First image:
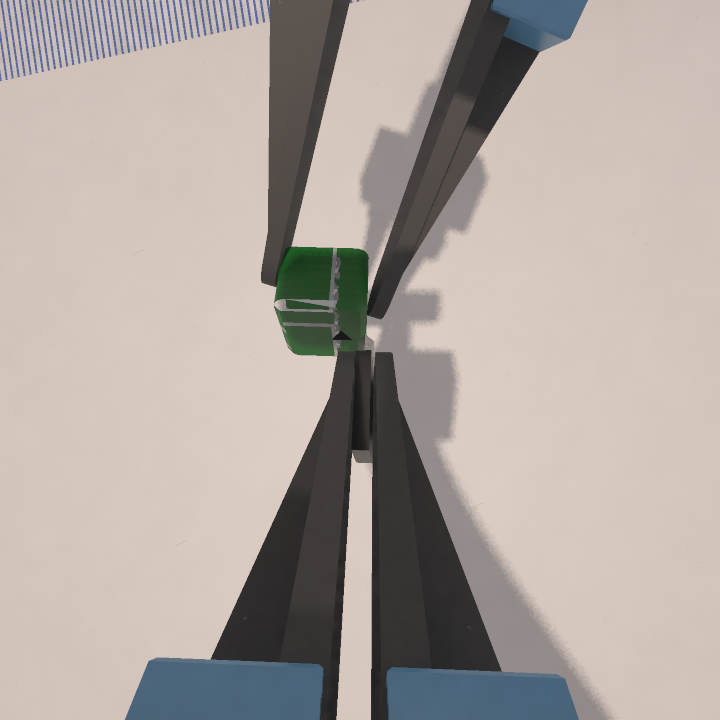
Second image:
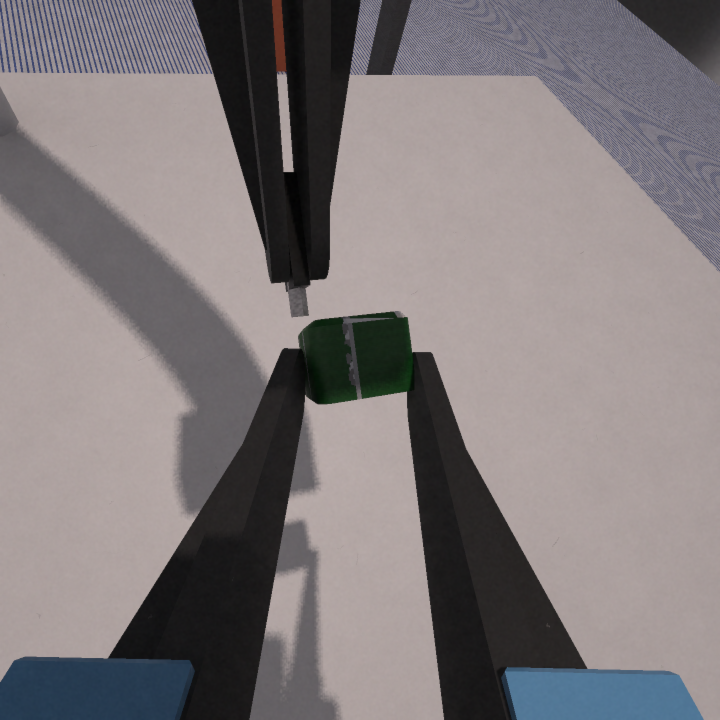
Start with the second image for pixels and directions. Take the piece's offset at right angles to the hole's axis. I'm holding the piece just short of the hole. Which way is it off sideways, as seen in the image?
Left.

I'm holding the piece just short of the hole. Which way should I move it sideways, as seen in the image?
Right.

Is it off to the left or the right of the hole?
left

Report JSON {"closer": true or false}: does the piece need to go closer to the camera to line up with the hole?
{"closer": false}

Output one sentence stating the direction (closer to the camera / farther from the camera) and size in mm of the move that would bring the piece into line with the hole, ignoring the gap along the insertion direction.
Move it 4.5 mm farther from the camera.

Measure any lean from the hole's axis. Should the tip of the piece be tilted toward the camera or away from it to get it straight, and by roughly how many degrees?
Toward the camera, 3°

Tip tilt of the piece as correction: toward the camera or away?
As correction, the tip should be tilted 3° toward the camera.
